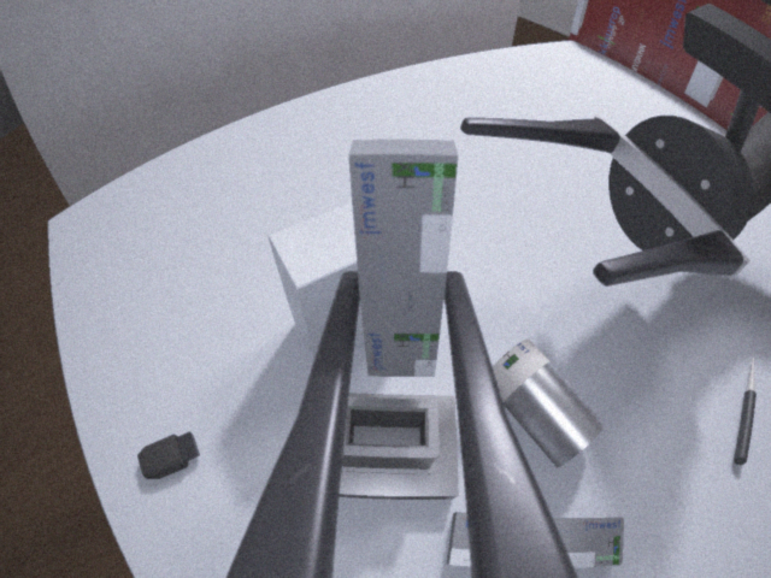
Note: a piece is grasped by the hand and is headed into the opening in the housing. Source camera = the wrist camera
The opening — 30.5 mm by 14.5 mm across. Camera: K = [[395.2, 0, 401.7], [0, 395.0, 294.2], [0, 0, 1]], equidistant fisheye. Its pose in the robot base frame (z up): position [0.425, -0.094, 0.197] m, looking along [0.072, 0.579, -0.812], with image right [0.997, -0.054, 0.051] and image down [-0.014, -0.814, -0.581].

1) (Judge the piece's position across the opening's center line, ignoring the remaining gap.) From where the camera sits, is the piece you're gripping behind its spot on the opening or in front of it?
Behind

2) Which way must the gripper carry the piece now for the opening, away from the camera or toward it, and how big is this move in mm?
Toward the camera, 21 mm.

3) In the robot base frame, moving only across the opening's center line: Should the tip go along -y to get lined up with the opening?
yes

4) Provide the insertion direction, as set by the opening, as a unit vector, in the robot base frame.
[0.00, 0.00, -1.00]

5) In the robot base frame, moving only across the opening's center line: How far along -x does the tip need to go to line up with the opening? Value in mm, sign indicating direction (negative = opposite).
6

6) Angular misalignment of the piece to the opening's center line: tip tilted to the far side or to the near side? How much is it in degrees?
near side, 10 degrees

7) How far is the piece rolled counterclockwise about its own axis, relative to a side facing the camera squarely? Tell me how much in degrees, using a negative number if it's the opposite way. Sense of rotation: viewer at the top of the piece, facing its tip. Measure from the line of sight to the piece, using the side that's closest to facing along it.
0

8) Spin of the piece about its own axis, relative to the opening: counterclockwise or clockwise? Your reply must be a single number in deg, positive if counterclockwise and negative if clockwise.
0

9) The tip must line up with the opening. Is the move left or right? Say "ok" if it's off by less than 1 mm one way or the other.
left

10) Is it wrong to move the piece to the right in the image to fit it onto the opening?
Yes

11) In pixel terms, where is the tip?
[401, 366]

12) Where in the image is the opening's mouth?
[387, 426]

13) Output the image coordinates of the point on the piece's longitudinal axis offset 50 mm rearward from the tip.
[402, 268]

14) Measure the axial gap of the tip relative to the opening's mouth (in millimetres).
13 mm

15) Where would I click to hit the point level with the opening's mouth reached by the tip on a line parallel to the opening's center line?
[399, 379]

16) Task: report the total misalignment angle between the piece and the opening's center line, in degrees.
11 degrees
